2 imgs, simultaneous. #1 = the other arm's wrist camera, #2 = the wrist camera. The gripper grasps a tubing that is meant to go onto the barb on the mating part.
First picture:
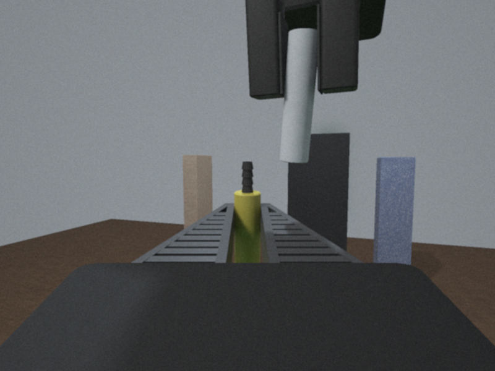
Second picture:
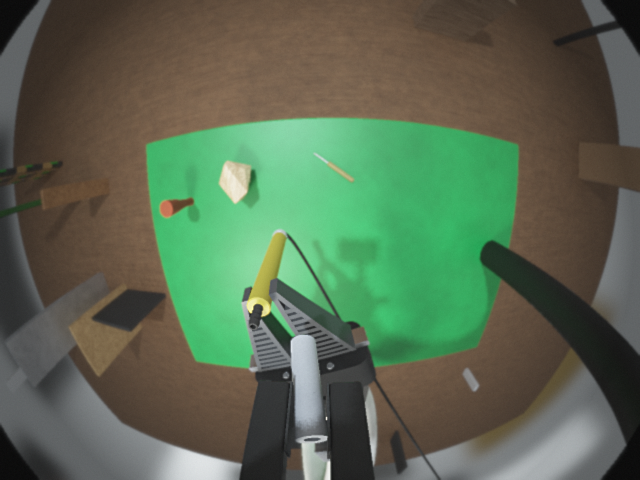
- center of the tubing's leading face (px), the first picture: (293, 160)
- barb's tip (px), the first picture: (247, 161)
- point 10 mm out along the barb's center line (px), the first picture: (247, 140)
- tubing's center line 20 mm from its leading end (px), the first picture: (297, 111)
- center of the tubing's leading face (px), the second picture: (303, 342)
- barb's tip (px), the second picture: (253, 326)
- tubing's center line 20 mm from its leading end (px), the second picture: (306, 377)
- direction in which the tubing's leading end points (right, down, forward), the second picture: [-0.11, -0.43, 0.90]
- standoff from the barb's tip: 1.8 mm
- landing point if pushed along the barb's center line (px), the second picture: (303, 339)
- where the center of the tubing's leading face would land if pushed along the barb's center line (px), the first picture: (293, 165)
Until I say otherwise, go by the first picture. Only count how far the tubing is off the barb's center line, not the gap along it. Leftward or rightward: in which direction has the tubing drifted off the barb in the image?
Rightward
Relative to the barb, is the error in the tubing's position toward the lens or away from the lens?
Toward the lens
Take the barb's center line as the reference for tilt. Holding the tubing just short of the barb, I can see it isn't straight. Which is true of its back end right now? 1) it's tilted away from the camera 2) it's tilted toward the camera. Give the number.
2
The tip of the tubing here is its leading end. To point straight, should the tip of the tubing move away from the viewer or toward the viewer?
toward
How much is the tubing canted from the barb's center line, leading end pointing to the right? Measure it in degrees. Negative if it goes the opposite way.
-3
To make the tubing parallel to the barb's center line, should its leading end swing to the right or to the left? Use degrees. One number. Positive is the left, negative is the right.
-3
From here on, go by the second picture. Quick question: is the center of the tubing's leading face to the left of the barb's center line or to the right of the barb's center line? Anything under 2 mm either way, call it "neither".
right
